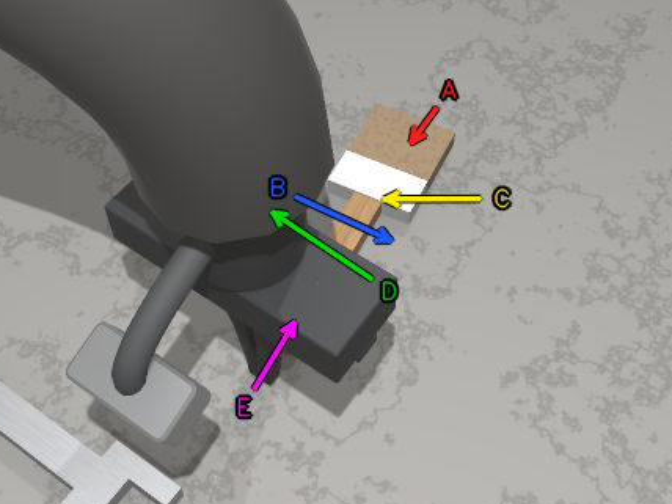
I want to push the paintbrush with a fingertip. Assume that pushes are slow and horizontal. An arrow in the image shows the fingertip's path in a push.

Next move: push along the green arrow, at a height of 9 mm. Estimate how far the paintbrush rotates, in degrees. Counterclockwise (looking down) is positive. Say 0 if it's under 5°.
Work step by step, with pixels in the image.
The push goes from [370, 278] to [272, 212].
In the image, it goes mostly left.
The center of mass is at [369, 199].
The push's line passes below the center of mass.
Pushing left, below the center of mass, turns it clockwise.
Answer: -41
